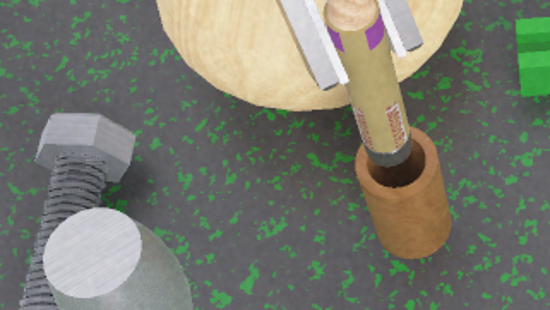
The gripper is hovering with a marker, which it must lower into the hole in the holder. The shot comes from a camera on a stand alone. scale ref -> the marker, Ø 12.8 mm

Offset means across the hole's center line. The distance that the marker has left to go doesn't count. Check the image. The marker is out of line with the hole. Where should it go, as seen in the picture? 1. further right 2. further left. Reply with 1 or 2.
1

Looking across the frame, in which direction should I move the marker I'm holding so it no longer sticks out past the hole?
To the right.

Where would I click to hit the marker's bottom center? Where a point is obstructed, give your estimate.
(389, 147)

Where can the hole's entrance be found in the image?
(396, 161)

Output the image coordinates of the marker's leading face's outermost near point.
(394, 164)

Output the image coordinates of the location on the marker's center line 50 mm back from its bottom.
(363, 51)

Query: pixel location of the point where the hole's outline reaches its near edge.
(403, 186)

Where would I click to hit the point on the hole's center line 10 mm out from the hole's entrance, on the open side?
(391, 144)

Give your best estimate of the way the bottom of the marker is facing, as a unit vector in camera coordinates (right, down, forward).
[0.00, 0.48, 0.88]

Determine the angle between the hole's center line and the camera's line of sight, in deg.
27.6°

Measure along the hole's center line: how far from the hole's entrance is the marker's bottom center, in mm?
8.4 mm

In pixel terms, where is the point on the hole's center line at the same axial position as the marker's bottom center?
(392, 147)

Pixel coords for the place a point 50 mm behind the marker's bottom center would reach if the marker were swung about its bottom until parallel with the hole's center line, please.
(362, 51)

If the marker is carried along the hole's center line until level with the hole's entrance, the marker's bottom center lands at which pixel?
(393, 160)
